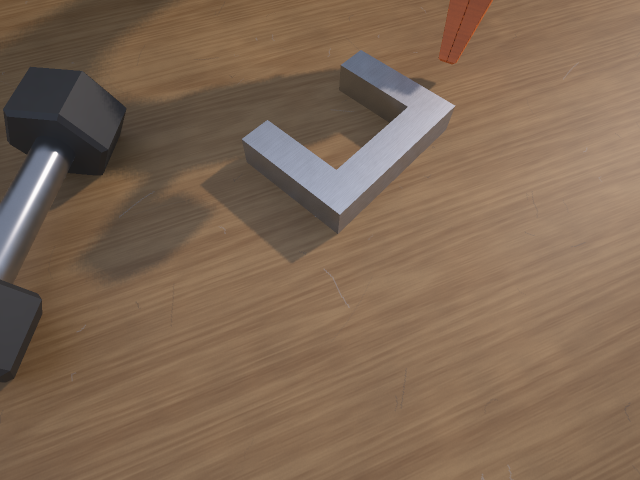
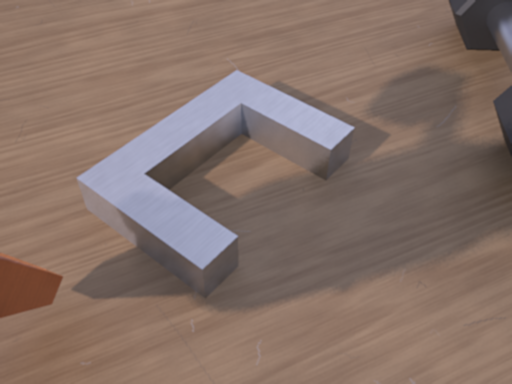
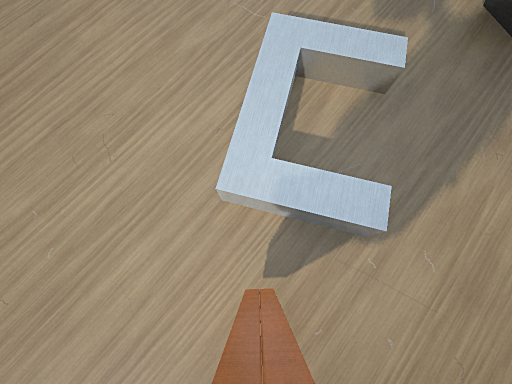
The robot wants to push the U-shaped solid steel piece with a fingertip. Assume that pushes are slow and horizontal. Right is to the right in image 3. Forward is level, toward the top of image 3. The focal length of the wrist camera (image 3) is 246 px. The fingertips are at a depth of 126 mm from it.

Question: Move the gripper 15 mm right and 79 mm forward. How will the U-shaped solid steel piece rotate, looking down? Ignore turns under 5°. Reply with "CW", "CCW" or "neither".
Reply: neither

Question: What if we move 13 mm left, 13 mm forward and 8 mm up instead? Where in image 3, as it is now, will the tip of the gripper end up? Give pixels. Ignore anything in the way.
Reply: (232, 273)
